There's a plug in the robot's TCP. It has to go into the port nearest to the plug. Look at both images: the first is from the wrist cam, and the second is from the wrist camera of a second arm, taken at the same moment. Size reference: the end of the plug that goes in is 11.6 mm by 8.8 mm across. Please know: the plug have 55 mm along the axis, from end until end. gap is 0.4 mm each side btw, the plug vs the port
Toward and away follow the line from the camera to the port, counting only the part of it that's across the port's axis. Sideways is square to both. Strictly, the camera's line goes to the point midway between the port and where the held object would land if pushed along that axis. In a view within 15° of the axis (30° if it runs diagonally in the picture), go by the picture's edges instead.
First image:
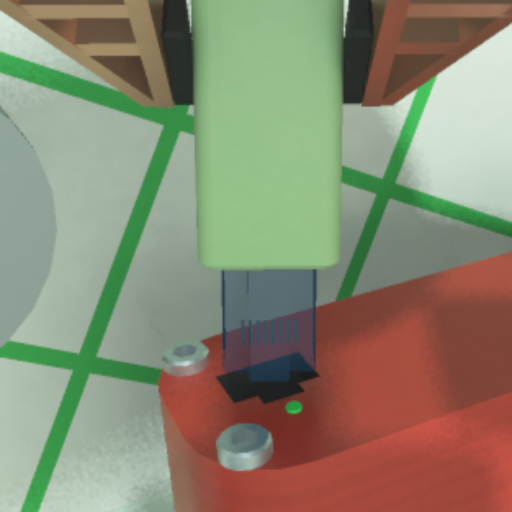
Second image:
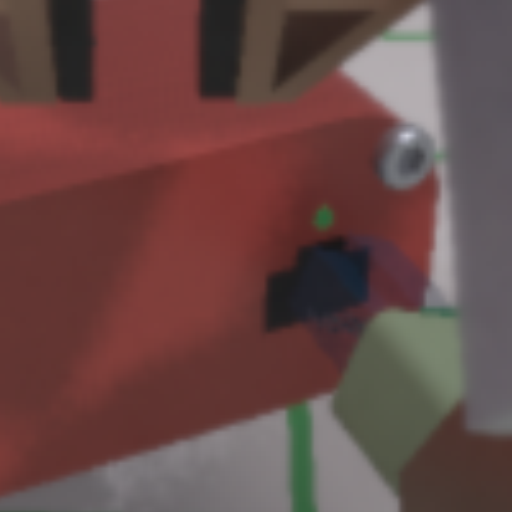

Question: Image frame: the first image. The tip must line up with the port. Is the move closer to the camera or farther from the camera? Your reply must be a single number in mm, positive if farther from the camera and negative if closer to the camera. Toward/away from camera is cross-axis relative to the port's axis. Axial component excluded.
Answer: 3.3
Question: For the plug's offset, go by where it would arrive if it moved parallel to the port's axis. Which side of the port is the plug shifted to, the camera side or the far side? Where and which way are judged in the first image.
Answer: The camera side, 3.3 mm.
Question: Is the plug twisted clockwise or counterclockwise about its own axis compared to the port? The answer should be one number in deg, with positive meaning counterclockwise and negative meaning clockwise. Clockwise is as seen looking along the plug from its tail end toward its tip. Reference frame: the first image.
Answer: -22
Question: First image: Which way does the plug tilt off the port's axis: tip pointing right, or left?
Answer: left
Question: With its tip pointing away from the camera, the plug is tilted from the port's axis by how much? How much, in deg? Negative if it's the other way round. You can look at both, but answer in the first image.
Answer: 0
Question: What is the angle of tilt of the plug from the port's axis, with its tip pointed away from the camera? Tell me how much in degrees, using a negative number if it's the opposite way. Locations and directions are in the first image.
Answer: 0
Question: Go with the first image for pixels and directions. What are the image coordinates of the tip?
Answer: (269, 359)
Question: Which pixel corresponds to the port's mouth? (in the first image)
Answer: (267, 376)
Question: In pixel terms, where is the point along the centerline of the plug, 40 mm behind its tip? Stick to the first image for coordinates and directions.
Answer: (267, 54)
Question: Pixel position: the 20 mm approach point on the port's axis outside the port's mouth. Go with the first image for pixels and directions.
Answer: (254, 237)
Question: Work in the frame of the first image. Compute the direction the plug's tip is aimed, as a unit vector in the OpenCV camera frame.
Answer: [0.00, 0.97, 0.25]
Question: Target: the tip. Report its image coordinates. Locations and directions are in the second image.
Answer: (348, 283)
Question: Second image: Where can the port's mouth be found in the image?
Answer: (318, 289)
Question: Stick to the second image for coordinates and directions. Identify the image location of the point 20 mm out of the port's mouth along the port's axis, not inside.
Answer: (426, 401)
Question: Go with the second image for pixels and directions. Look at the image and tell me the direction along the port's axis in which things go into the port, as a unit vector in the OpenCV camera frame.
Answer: [-0.44, -0.44, 0.78]
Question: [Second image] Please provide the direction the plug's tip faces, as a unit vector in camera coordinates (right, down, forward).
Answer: [-0.36, -0.44, 0.82]
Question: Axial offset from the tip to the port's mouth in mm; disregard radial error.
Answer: 4.3 mm
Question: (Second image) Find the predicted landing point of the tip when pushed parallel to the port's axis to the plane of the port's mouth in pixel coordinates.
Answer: (325, 261)
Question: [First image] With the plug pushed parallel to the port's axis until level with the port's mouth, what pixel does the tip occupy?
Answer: (272, 389)
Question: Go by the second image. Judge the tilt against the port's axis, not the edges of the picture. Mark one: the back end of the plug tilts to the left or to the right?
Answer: left
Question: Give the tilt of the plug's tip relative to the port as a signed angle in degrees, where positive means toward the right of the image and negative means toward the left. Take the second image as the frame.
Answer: +3°
